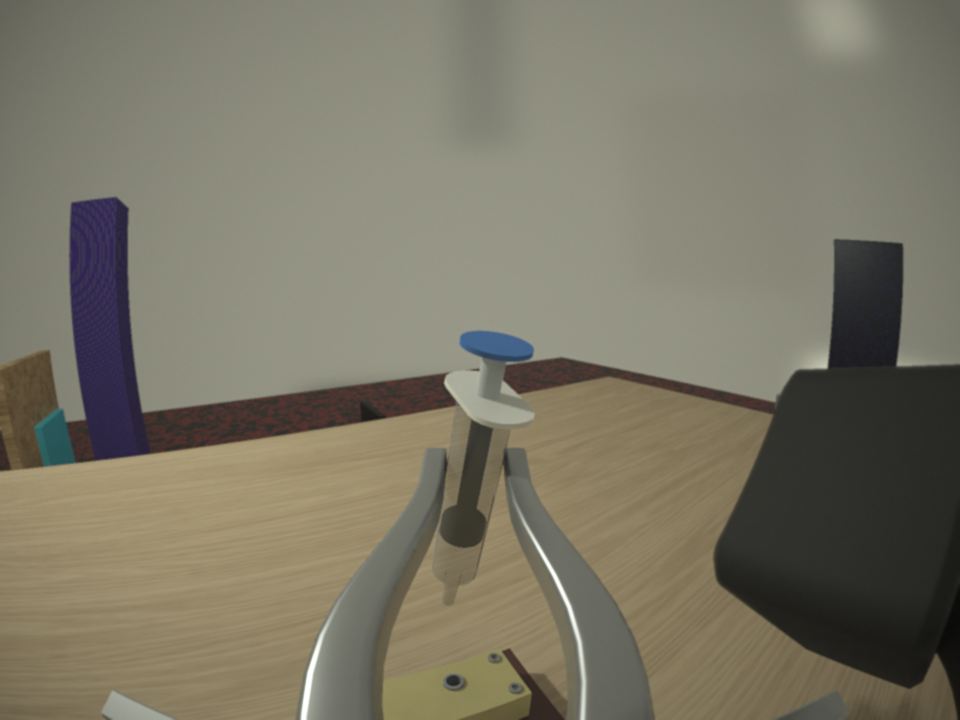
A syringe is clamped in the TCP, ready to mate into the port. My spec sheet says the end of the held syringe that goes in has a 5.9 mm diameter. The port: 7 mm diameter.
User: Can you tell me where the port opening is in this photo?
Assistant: [453, 680]
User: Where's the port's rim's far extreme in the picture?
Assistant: [453, 675]
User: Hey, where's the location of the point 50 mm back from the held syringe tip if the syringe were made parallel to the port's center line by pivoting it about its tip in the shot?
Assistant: [442, 491]
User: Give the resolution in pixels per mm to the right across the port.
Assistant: 2.2
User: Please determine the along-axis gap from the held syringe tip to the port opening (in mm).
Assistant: 51.9 mm
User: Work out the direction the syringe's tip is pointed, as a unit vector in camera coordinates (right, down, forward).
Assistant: [-0.15, 0.93, 0.34]
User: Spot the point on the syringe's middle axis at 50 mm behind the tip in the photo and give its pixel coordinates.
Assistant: [466, 507]
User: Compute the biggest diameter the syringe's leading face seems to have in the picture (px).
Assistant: 12 px
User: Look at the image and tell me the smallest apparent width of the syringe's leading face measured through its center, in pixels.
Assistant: 9 px
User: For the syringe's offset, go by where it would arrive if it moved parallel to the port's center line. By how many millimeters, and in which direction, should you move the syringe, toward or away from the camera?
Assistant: 1.3 mm toward the camera
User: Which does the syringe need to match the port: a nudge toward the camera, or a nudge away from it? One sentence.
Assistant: It needs a nudge toward the camera.
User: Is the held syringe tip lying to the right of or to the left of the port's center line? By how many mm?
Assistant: left, 0.3 mm
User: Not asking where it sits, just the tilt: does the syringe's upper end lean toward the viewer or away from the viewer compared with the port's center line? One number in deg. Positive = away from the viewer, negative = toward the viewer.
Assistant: -10.7
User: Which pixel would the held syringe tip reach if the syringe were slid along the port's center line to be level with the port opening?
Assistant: [452, 678]
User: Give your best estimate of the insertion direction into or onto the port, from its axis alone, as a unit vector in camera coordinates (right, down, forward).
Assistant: [0.01, 0.98, 0.18]
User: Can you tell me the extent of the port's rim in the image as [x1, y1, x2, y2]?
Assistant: [445, 675, 461, 686]
